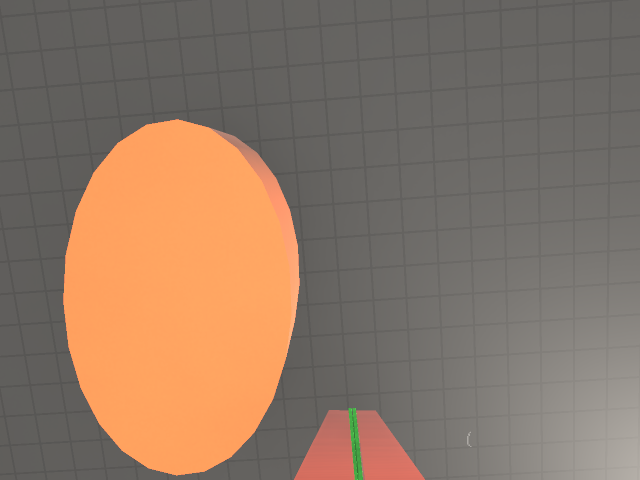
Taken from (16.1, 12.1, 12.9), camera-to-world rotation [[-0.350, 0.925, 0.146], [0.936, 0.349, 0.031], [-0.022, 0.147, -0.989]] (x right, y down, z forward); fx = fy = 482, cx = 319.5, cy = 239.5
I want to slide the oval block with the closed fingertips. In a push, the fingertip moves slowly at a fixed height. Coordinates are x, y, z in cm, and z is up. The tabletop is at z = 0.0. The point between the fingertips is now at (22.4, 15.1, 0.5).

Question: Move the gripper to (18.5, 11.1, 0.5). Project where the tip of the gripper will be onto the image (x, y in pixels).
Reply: (264, 242)

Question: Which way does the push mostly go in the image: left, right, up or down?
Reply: up

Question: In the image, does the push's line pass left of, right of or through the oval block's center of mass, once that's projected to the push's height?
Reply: Right of it

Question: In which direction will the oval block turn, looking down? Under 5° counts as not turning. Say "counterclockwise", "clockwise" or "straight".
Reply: counterclockwise
